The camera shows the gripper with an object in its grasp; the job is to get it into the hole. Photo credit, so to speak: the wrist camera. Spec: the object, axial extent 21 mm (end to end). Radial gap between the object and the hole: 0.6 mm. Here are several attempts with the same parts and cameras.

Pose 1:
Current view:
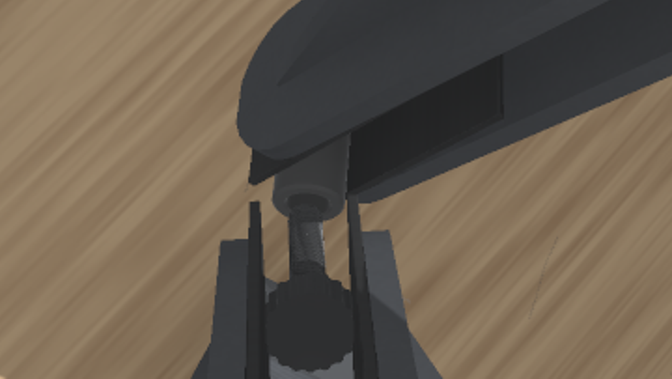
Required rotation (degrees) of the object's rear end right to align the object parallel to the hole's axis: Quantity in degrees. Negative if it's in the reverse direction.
-4.7
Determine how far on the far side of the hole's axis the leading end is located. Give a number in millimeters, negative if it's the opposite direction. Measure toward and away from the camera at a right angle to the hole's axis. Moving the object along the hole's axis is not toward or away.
-5.1
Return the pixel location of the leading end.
x=305, y=217
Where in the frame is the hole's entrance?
x=307, y=205
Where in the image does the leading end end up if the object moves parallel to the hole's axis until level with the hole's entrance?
x=308, y=183
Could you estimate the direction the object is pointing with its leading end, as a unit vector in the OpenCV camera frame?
[-0.07, -0.32, 0.95]

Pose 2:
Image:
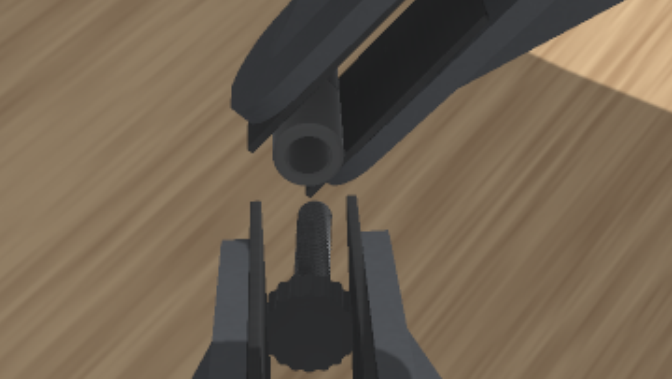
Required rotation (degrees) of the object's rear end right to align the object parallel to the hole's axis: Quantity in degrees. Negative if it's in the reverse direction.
2.7
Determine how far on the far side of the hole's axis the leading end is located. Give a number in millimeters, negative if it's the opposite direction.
1.1
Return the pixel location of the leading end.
x=314, y=214
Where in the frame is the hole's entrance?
x=308, y=156
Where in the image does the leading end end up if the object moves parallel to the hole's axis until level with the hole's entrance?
x=312, y=163
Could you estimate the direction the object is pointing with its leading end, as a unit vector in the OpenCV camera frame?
[-0.01, -0.34, 0.94]

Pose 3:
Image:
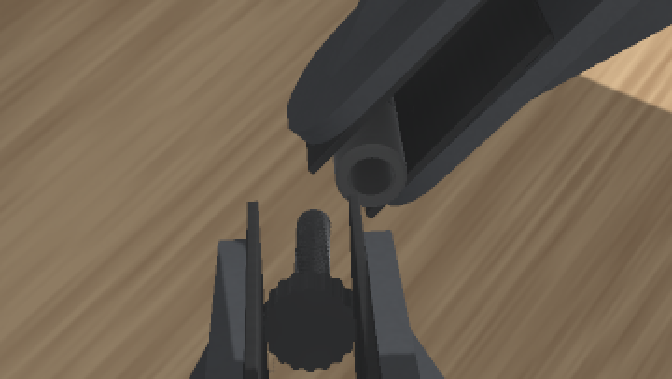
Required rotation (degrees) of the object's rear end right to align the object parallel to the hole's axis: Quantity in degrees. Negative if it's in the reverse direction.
2.6
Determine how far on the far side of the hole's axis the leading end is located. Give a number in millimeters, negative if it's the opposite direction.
0.2
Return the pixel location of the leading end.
x=313, y=223
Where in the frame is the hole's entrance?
x=371, y=177
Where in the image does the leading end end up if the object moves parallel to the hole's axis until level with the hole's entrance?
x=311, y=185
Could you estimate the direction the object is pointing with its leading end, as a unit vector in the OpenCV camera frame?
[-0.02, -0.27, 0.96]

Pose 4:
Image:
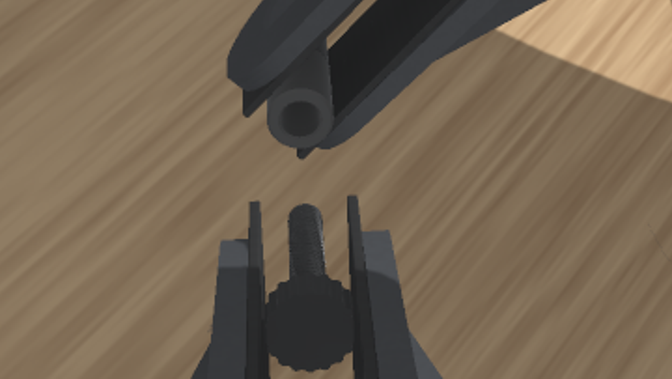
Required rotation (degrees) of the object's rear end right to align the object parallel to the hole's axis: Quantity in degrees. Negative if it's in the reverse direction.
0.0
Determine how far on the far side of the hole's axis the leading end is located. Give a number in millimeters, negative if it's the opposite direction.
0.0
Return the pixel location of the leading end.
x=305, y=217
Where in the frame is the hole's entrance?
x=300, y=120
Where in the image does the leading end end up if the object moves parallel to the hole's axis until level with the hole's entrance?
x=300, y=120
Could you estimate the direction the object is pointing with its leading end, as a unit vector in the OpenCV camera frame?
[-0.07, -0.32, 0.95]

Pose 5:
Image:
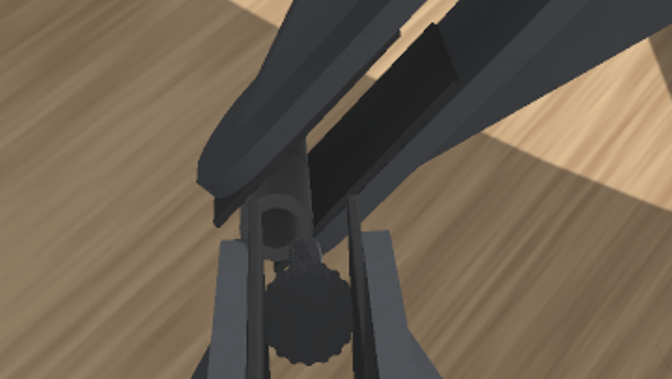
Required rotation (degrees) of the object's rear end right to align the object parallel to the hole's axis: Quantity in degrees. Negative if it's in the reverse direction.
0.6
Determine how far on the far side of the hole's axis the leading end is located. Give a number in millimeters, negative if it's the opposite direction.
0.3
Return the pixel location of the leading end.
x=305, y=252
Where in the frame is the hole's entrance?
x=276, y=229
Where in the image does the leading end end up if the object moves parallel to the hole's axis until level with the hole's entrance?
x=303, y=230
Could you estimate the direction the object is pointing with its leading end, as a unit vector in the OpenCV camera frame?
[-0.06, -0.05, 1.00]

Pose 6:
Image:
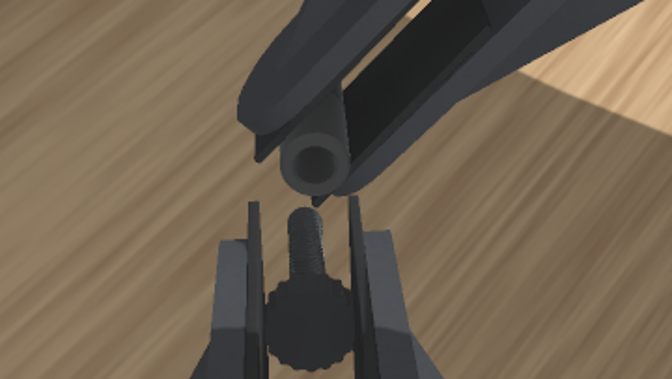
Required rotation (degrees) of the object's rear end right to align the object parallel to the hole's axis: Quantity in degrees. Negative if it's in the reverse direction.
-0.4
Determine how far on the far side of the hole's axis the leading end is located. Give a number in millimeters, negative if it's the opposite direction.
-0.2
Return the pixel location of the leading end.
x=304, y=221
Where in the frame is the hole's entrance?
x=315, y=166
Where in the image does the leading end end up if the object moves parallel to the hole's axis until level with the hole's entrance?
x=301, y=165
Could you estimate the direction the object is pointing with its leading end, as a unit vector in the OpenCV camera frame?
[-0.07, -0.29, 0.95]

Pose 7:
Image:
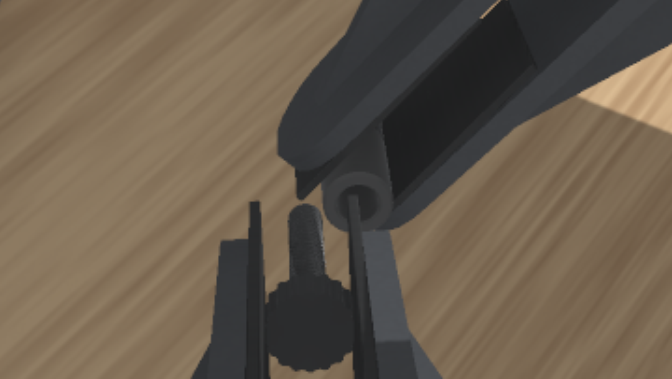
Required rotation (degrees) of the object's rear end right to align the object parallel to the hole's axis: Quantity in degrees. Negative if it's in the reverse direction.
0.0
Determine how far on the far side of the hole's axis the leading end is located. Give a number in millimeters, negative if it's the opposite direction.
-5.3
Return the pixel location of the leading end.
x=305, y=217
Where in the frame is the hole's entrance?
x=358, y=204
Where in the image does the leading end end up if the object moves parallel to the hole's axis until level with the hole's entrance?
x=302, y=171
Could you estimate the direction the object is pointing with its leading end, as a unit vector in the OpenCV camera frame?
[-0.07, -0.32, 0.95]

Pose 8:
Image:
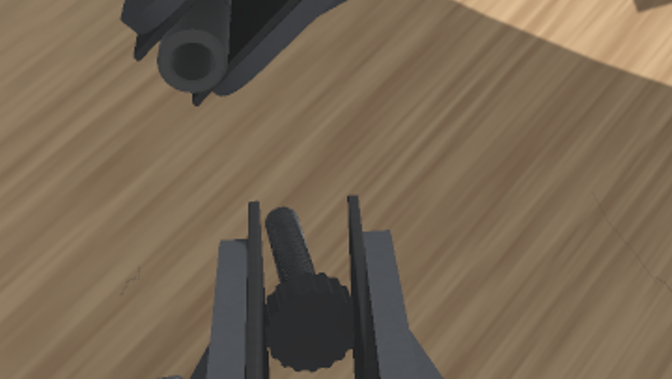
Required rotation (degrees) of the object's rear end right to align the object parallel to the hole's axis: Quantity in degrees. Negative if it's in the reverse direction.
-7.9
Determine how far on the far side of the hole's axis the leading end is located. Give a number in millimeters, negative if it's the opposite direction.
10.2
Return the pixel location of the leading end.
x=281, y=221
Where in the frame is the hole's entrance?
x=192, y=62
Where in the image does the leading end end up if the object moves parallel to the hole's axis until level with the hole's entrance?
x=280, y=138
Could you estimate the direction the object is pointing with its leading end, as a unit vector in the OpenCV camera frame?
[-0.21, -0.30, 0.93]
